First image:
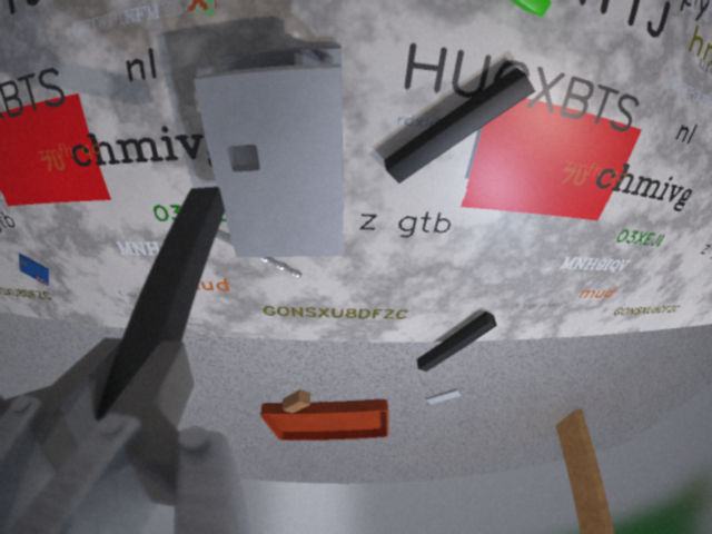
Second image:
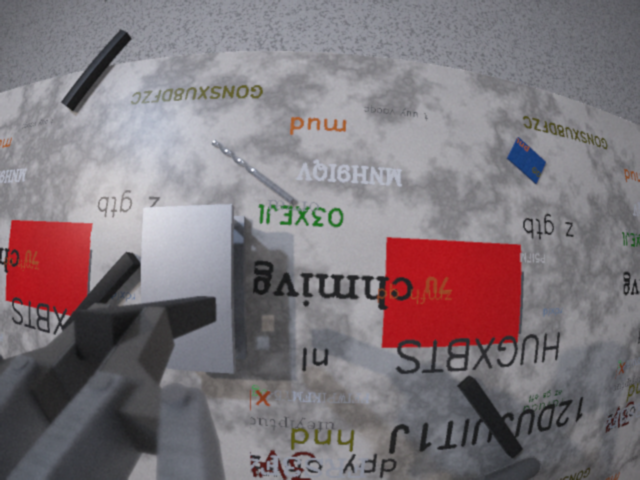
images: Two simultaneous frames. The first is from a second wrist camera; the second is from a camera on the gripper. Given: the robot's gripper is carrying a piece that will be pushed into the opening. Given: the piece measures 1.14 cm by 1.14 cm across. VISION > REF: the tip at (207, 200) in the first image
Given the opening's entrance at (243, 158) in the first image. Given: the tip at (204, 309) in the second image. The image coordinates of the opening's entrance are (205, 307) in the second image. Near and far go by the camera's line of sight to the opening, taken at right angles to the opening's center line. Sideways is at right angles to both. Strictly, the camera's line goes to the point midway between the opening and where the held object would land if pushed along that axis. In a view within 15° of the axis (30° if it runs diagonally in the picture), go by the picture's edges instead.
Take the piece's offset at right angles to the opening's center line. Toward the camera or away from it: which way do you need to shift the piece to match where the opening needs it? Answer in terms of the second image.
Away
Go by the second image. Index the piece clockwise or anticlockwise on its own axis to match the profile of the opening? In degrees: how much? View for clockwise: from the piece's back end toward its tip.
0.0 degrees
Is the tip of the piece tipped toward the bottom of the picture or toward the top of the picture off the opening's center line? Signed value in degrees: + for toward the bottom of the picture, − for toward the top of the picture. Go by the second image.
0.0
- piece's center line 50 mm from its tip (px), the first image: (161, 313)
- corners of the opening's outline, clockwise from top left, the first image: (226, 146), (256, 144), (260, 170), (232, 172)
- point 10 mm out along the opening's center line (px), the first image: (238, 171)
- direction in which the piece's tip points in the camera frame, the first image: [-0.03, -0.71, 0.70]
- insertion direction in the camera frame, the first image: [-0.03, -0.71, 0.70]
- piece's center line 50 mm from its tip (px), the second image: (155, 322)
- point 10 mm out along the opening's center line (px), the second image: (199, 309)
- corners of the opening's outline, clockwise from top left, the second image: (194, 295), (216, 296), (216, 319), (195, 318)
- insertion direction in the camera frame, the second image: [-0.02, 0.12, 0.99]
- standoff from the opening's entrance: 26.5 mm
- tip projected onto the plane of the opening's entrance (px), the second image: (219, 305)
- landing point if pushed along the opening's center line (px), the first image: (225, 163)
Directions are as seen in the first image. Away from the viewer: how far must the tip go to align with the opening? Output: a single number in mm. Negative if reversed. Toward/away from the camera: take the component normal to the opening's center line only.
-5.6
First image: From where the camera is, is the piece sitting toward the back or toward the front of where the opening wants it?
back
